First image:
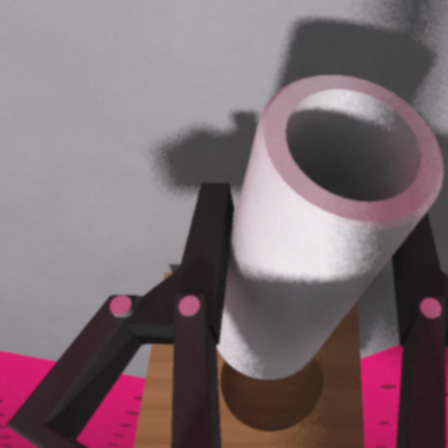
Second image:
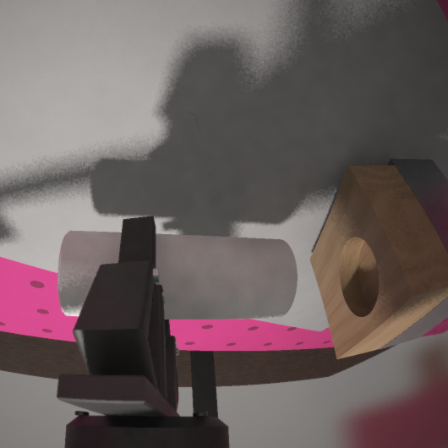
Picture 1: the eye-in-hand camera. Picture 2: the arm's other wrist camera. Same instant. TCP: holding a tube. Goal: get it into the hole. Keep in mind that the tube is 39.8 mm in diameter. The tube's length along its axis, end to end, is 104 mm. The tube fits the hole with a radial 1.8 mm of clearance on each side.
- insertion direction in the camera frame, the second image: [0.99, -0.09, -0.12]
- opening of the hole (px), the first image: [272, 375]
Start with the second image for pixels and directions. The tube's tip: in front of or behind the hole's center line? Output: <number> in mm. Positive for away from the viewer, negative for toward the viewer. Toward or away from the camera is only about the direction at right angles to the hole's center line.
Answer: 2.0
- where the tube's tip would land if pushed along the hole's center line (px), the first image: [274, 362]
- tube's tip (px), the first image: [267, 321]
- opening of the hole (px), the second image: [357, 277]
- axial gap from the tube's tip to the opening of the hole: 46.5 mm
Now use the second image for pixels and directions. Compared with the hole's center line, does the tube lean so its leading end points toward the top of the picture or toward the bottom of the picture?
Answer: down
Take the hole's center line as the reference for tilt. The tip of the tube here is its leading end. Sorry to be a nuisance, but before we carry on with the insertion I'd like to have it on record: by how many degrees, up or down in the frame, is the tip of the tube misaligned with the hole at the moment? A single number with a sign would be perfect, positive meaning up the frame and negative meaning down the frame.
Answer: -6°
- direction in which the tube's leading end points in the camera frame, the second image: [1.00, 0.04, 0.06]
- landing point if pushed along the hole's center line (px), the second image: [354, 268]
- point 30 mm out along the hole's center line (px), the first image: [268, 352]
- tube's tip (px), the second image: [277, 278]
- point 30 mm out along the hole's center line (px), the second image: [309, 284]
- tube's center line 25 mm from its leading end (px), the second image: [232, 278]
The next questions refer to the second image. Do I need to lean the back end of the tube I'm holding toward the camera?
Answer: No.
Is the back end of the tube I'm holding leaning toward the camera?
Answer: Yes.
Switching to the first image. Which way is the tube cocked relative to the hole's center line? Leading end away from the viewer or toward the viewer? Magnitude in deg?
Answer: 3° away
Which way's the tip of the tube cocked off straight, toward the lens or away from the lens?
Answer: Away
